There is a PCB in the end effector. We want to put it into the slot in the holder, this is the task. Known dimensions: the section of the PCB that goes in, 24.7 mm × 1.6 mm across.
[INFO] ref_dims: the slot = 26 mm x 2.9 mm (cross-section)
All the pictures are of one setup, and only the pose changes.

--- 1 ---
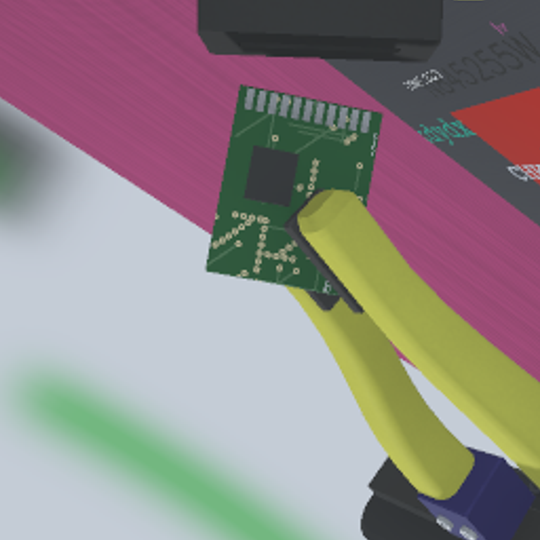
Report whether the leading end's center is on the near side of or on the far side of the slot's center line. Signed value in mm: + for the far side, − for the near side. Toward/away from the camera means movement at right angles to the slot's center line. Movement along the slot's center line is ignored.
6
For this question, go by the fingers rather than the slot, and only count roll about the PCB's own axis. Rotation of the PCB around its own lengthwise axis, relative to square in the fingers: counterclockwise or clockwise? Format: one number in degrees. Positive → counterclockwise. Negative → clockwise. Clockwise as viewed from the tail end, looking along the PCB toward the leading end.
28
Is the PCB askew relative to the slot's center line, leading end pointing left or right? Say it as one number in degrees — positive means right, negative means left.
8
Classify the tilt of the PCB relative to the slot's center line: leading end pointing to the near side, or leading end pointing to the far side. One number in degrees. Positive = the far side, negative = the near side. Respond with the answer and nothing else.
8
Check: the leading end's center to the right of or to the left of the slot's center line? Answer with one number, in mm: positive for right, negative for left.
-1
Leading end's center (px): (311, 99)

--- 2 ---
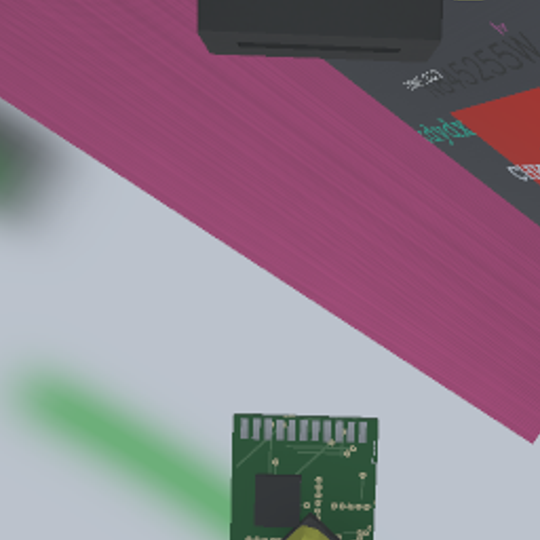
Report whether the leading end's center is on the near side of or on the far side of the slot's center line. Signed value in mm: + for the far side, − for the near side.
0
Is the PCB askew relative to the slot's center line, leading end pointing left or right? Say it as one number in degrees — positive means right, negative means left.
0
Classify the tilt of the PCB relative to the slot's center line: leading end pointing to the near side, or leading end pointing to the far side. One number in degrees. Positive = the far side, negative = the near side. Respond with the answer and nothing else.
0
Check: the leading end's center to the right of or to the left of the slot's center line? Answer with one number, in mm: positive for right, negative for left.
0
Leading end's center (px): (306, 416)

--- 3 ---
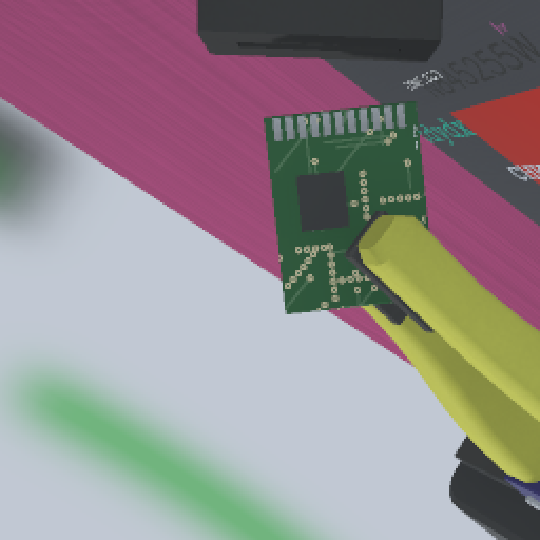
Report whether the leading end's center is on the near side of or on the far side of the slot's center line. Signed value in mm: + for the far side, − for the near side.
0
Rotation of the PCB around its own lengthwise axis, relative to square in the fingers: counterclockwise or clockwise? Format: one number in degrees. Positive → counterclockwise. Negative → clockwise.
25
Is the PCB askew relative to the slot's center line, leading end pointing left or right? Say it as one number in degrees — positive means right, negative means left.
-8
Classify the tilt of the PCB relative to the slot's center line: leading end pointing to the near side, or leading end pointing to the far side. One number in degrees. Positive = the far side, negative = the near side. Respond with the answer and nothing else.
3
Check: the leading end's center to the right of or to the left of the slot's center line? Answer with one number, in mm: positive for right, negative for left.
4
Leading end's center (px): (339, 109)

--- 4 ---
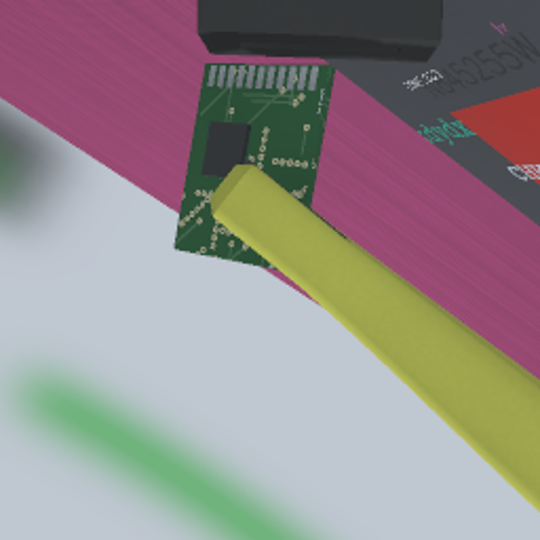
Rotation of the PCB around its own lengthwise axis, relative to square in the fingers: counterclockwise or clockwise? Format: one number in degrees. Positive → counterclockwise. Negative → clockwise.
31
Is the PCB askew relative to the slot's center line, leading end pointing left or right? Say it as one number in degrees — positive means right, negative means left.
8
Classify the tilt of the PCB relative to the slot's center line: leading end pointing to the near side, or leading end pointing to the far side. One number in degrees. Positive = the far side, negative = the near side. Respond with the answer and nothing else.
3
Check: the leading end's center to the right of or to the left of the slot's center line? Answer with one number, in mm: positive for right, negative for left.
-8
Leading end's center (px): (267, 65)

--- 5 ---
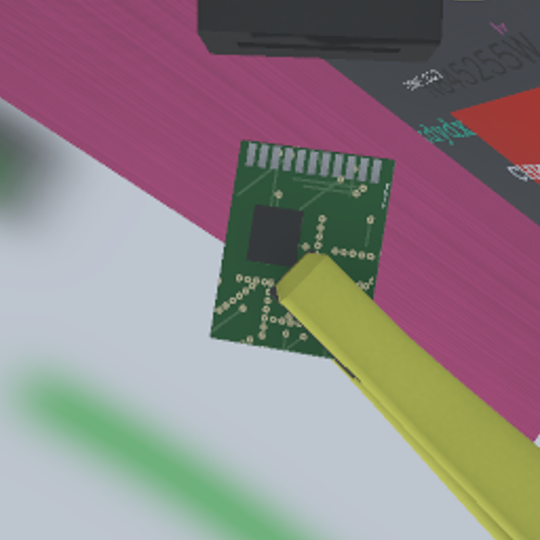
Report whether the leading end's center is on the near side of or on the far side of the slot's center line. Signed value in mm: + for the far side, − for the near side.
-4
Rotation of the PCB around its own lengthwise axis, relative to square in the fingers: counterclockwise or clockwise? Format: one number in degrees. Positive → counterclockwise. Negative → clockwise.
15
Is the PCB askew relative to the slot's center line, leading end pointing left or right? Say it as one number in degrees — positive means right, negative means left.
7
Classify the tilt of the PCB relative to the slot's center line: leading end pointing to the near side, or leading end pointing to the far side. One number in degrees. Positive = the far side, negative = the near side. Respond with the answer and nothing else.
5
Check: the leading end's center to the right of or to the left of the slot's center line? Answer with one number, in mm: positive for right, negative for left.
0
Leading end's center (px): (317, 150)

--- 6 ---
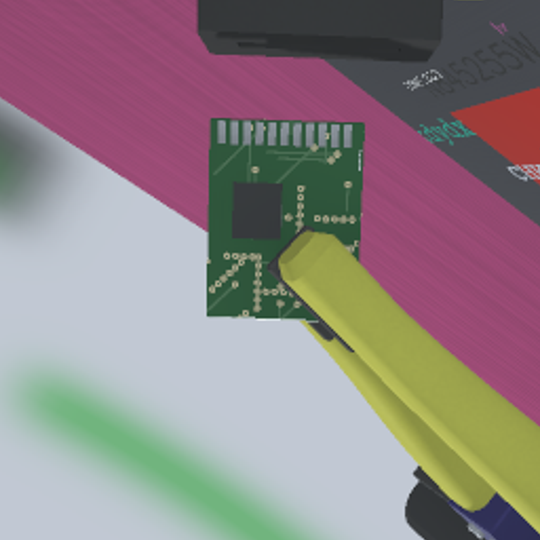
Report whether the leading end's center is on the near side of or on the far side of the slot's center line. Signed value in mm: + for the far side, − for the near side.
-2
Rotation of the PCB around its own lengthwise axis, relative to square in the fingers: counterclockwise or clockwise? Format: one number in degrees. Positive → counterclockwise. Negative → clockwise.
25
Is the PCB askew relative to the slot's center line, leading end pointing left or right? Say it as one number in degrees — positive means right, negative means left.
0
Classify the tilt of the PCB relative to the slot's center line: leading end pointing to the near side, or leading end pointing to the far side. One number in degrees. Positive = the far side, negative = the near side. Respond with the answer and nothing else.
0
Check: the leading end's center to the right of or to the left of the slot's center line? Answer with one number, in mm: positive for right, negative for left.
-5
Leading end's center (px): (287, 120)

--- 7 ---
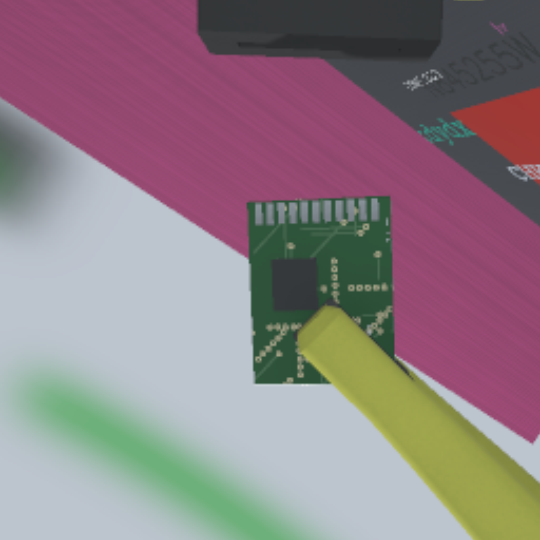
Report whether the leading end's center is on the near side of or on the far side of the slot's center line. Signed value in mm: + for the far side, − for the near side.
4
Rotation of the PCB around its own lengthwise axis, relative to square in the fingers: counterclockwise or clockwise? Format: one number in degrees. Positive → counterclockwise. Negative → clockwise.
9
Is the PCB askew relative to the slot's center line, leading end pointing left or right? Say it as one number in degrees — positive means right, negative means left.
-4
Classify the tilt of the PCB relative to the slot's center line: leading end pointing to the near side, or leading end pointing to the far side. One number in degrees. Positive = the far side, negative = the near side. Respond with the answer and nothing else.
3
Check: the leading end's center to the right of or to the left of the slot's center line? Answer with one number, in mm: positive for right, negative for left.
1
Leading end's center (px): (318, 199)

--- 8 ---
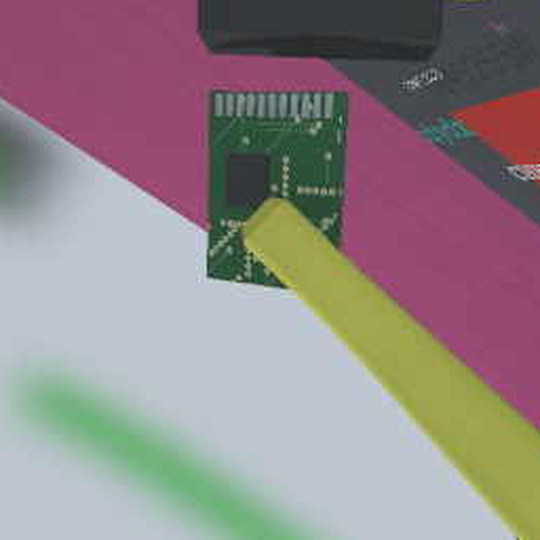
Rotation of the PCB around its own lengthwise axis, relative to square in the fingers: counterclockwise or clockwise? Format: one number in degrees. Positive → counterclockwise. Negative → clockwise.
25
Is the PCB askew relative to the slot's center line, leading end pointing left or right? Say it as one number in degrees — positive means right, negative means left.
0
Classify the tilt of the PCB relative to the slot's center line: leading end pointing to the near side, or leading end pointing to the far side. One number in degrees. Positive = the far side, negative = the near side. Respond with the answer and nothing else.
-5
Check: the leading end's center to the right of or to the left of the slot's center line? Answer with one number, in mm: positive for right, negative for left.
-7
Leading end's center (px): (276, 91)
